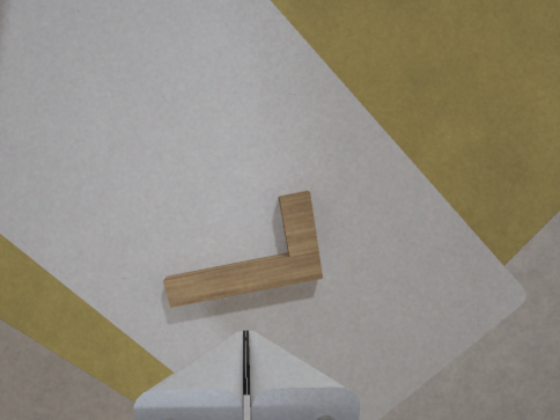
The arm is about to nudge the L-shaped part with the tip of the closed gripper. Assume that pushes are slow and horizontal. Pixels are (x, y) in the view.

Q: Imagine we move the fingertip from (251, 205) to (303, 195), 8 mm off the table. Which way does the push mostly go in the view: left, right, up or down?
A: right

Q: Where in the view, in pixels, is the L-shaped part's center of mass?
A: (257, 263)

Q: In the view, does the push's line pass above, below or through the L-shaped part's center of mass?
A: Above it

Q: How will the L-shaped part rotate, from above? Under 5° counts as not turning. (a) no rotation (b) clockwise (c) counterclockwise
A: b
